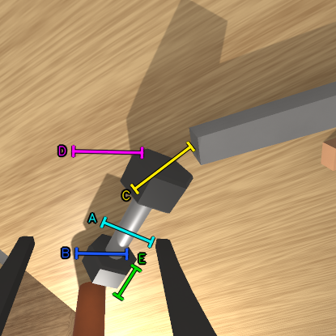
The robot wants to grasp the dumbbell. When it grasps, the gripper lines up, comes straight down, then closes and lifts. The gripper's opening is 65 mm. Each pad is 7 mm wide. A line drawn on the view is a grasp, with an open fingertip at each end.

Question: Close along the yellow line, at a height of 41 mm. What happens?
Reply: A finger hits the dumbbell on the way in.
